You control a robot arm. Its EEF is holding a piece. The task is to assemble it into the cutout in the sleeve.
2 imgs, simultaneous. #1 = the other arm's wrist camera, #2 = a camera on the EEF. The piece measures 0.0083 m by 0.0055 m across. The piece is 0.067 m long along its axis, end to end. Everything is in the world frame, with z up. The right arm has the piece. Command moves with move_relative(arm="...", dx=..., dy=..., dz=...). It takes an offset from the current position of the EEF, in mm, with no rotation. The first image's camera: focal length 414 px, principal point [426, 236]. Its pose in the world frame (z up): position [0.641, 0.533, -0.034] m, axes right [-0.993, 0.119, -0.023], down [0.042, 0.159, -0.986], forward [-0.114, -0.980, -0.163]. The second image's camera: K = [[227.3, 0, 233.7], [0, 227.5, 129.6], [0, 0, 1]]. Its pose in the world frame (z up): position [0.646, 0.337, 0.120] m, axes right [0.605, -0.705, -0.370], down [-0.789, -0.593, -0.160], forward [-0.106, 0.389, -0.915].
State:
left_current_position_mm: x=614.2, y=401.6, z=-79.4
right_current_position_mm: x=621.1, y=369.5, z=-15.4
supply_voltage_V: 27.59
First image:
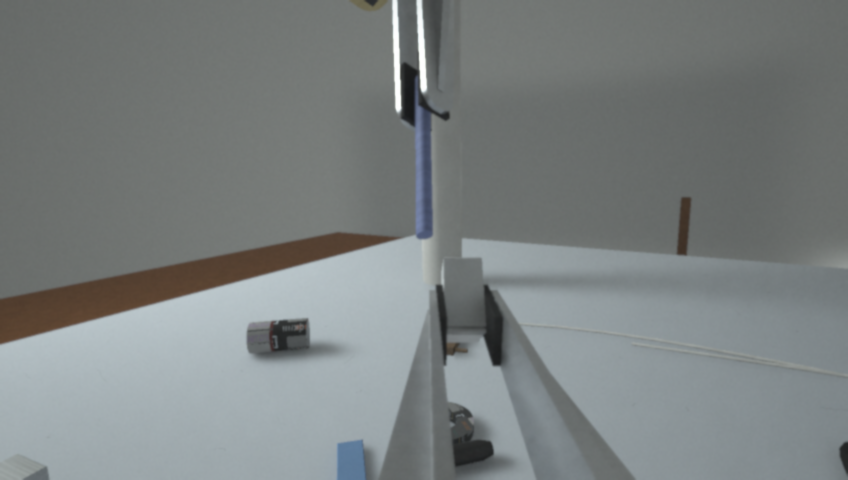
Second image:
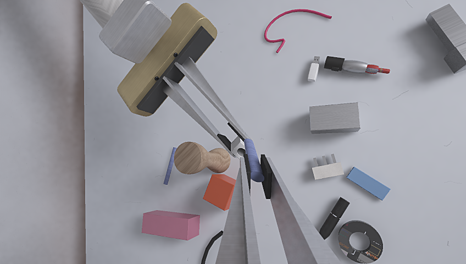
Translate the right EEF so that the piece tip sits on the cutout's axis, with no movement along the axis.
move_relative(arm="right", dx=-12.7, dy=-2.6, dz=-2.9)
